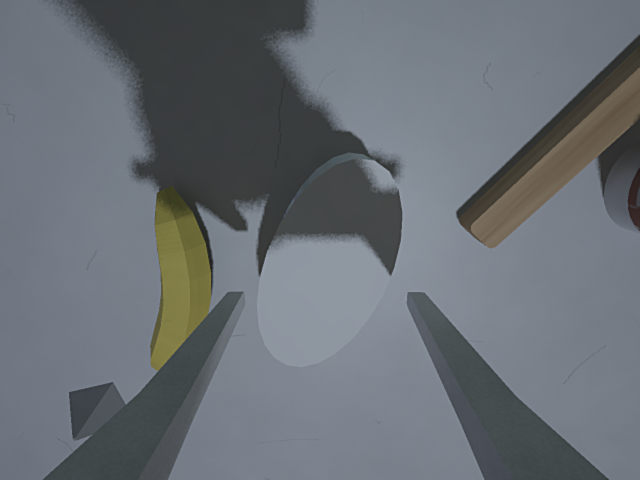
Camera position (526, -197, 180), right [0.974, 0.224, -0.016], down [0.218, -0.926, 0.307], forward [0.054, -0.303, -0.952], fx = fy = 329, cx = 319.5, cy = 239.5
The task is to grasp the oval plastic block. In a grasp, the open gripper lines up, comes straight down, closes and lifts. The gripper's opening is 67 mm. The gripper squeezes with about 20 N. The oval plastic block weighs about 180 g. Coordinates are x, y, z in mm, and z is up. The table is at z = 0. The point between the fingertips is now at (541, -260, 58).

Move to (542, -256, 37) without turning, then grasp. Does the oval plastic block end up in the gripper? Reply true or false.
true

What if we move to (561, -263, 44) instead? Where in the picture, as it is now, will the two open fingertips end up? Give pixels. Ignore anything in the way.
(293, 297) and (439, 298)

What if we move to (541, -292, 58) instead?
(233, 360) and (384, 361)
